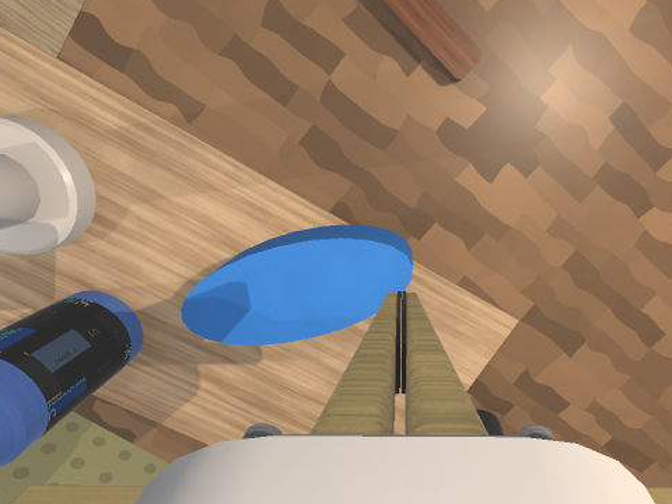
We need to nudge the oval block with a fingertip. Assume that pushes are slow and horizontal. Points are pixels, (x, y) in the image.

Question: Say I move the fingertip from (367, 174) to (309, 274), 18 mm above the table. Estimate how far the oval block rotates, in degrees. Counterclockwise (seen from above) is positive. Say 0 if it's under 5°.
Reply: -9
